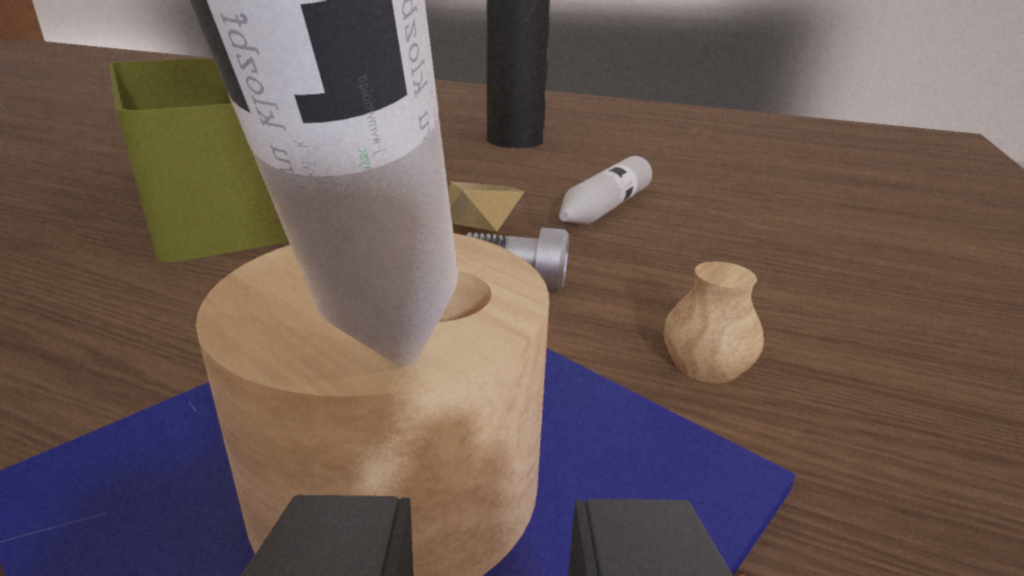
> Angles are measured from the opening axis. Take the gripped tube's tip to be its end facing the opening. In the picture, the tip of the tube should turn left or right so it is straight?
left
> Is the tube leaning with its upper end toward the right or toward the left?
Its upper end is leaning toward the left.
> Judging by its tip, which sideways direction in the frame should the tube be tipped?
Left
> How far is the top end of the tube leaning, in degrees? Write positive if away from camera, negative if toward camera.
-20.4°
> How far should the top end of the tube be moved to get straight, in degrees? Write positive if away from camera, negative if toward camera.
+20.4°
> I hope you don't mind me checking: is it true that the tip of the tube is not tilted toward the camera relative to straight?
Yes
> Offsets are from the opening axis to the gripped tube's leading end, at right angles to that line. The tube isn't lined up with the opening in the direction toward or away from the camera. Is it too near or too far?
Too near
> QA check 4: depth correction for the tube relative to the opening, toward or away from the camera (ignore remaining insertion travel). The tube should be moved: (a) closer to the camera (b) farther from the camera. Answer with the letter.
b
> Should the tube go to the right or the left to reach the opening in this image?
The right
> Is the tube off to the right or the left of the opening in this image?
The left
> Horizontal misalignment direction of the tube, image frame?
left
